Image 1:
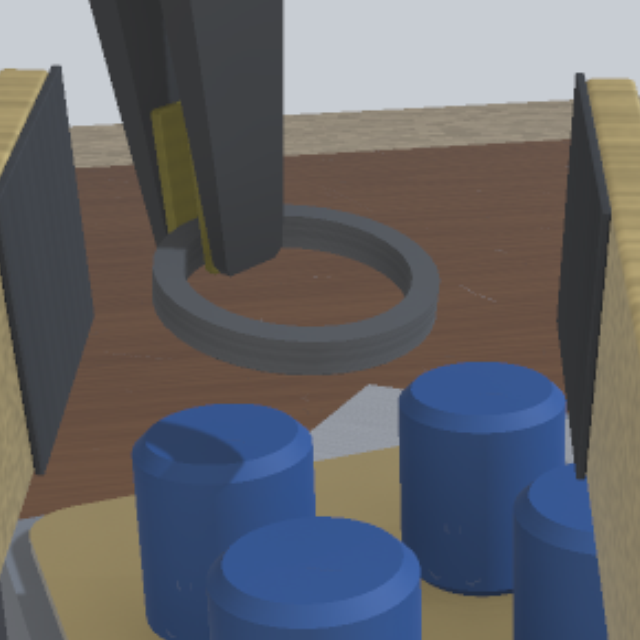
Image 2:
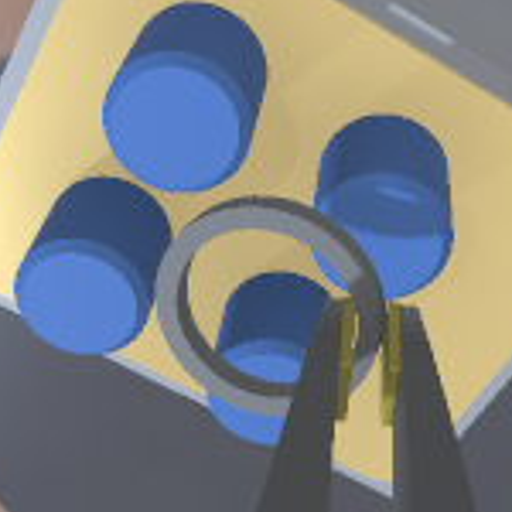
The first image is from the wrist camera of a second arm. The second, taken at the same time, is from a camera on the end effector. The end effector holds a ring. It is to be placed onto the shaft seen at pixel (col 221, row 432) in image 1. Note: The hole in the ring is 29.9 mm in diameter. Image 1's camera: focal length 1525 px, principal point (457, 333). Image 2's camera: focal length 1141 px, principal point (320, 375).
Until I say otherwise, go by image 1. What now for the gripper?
Tilt the ring's tail end 6° left and 11° away from the camera, pivoting on its leading end. Move the ring 11.1 mm left and 12.8 mm away from the camera. Then push it straight on.
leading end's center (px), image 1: (295, 300)
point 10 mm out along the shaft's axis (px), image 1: (217, 367)
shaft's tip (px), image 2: (381, 243)
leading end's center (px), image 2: (274, 303)
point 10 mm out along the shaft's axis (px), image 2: (380, 271)
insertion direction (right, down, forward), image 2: [0.06, -0.57, 0.82]
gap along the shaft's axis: 23.7 mm
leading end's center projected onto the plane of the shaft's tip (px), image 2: (286, 233)
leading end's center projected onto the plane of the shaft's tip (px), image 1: (303, 464)
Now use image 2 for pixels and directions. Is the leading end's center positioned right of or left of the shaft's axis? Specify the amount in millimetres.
left, 16.9 mm
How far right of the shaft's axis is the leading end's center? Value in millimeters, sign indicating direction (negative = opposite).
-16.9
